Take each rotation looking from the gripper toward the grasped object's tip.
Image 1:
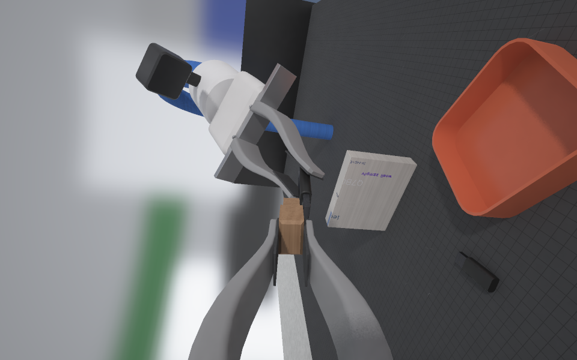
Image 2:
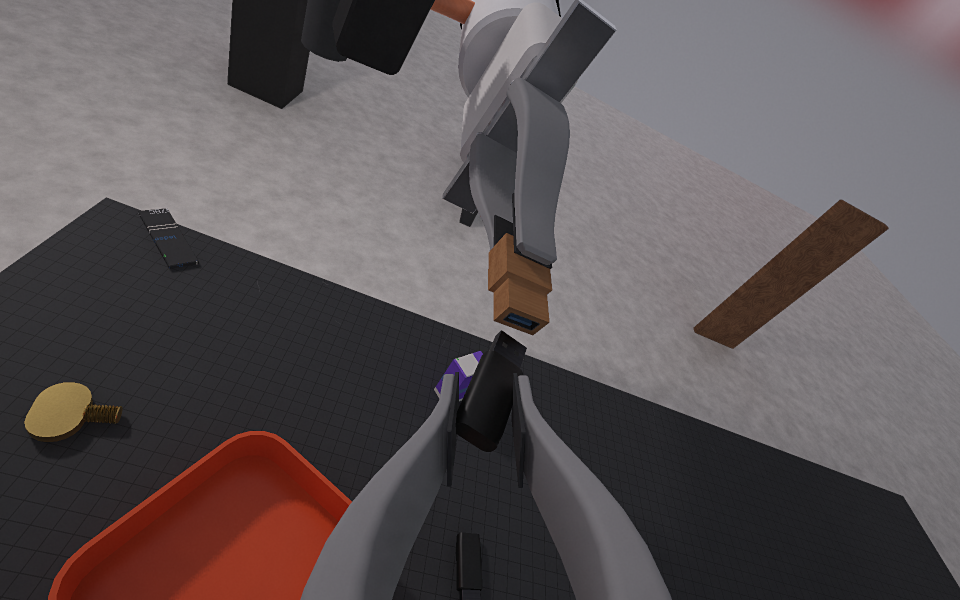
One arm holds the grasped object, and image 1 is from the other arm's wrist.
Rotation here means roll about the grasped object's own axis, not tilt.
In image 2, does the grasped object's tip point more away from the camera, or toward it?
Away
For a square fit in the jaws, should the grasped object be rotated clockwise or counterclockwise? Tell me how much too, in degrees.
Counterclockwise, 31 degrees
